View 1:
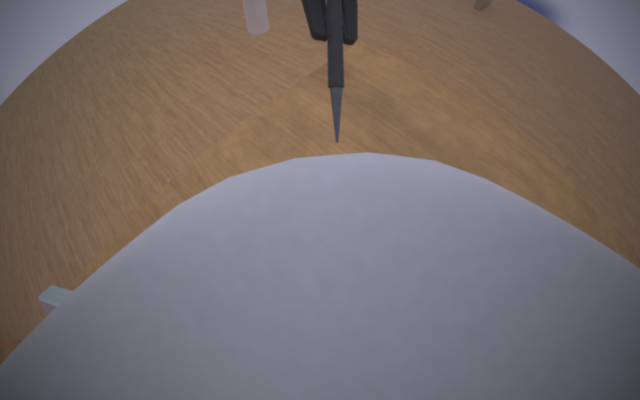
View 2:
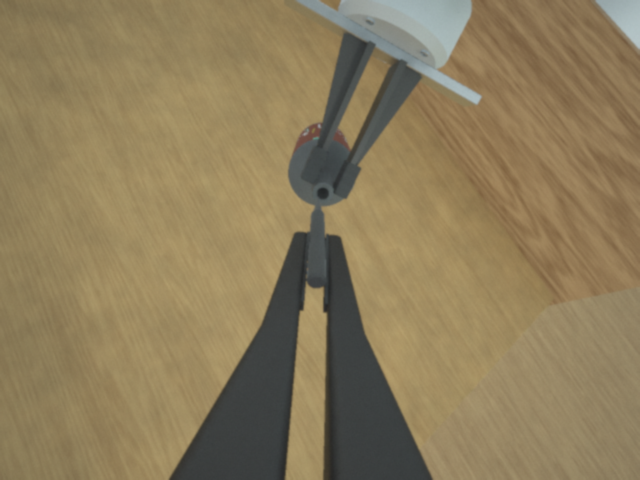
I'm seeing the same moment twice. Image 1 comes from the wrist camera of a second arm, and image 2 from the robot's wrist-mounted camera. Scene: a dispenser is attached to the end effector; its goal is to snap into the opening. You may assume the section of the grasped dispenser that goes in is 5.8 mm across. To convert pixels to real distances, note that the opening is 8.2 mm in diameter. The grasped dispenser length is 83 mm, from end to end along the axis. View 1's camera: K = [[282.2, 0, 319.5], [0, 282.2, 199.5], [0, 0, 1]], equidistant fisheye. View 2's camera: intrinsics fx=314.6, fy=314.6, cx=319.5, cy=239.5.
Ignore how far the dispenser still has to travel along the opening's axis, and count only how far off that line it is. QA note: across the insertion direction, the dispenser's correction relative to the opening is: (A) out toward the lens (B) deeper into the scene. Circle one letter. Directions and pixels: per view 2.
B
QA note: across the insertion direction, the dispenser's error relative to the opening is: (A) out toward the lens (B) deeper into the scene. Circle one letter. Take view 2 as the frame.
A
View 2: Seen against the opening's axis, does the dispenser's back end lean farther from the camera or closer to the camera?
farther
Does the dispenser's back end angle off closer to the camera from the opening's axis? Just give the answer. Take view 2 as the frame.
no
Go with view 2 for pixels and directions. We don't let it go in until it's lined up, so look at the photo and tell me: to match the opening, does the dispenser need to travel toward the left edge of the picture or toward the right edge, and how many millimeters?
Toward the right edge, 3 mm
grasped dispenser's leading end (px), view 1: (337, 142)
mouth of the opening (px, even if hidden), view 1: (329, 171)
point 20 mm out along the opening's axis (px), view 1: (329, 125)
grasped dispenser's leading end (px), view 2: (317, 197)
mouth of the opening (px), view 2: (322, 193)
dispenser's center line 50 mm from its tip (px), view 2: (317, 238)
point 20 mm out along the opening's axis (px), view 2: (323, 205)
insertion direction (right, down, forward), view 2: [0.00, -0.47, 0.88]
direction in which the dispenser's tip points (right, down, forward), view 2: [0.00, -0.49, 0.87]
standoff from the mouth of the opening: 13 mm
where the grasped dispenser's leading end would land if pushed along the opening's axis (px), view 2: (318, 190)
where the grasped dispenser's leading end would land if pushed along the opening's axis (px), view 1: (337, 171)
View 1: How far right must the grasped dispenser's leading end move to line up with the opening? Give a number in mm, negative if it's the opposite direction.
-4
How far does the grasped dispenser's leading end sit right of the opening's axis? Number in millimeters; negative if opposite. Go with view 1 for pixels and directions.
4
